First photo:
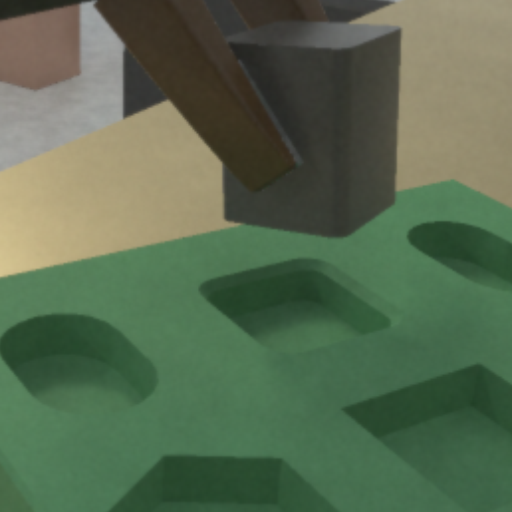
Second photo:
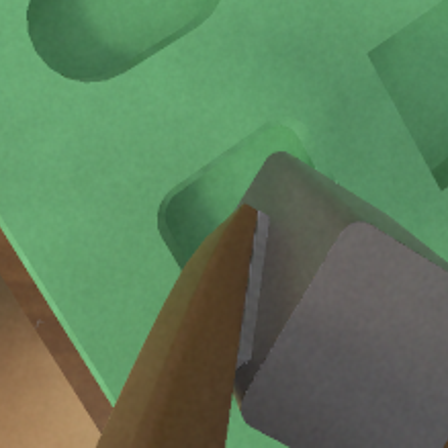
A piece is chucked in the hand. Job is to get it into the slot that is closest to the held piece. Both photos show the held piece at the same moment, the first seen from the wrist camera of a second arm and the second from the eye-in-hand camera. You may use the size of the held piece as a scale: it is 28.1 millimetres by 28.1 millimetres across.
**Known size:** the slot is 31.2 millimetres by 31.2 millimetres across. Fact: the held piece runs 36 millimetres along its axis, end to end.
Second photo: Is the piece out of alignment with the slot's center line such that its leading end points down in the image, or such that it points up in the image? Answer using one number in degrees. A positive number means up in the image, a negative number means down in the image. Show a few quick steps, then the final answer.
Leading end at x=296, y=256
30 mm back along its center line: x=363, y=340
If it were straight, that would be at x=384, y=319
The difference has a component of 18.3 px down in the image
At about 7.65 px/mm, that's 18.3 / 7.65 = 2.4 mm
Its back end leans asin(2.4 / 30) = 5° that way, so its leading end points up in the image
Answer: 5
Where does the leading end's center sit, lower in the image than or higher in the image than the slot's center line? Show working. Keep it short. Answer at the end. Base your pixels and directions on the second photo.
Leading end at x=296, y=256, slot at x=265, y=229
Gap along the axis ≈ 20.5 mm
Pushed straight in, it lands at x=255, y=226
Its miss has a component of 3.6 px up in the image
Scale that way ≈ 5.22 px/mm
Offset = 3.6 / 5.22 = 0.7 mm
Answer: higher
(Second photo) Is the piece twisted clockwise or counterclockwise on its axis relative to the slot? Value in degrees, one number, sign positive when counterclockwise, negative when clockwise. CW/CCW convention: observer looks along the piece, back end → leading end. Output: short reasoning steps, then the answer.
Across its leading end, its midline runs from x=252, y=330 to x=339, y=184
Matched to the slot, that would run from x=226, y=304 to x=363, y=210
So it's rolled about 27° counterclockwise
Answer: 27
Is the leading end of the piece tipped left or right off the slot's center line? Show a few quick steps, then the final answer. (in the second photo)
Leading end at x=296, y=256
30 mm back along its center line: x=363, y=340
If it were straight, that would be at x=384, y=319
The difference has a component of 20.9 px left
At about 6.64 px/mm, that's 20.9 / 6.64 = 3.1 mm
Its back end leans asin(3.1 / 30) = 6° that way, so its leading end points right
Answer: right
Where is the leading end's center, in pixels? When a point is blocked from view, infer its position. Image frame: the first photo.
x=310, y=210
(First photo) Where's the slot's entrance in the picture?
x=299, y=301
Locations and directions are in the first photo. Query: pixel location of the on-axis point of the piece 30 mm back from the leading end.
x=311, y=64
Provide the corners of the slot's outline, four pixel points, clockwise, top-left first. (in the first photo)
x=199, y=286, x=314, y=258, x=401, y=317, x=281, y=352
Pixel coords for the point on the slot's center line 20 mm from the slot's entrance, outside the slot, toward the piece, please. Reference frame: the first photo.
x=307, y=216
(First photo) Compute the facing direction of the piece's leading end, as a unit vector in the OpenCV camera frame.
[0.04, 0.92, 0.39]
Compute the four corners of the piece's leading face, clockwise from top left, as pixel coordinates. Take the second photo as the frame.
x=275, y=144, x=402, y=223, x=318, y=366, x=183, y=291
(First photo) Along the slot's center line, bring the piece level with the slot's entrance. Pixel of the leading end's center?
x=301, y=297
